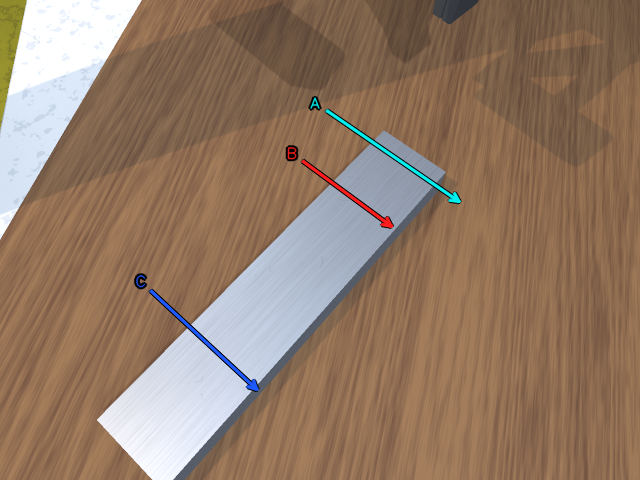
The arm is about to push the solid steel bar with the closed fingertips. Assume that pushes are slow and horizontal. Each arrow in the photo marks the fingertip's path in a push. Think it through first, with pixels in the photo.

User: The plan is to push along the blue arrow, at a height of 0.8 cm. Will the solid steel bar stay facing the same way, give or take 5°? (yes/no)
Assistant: Center of mass: (291, 289)
Path: (151, 291) to (256, 389)
Looking along the push, its line passes 4.4 cm right of the center of mass.
Pushing on the right turns it counterclockwise.
Answer: no
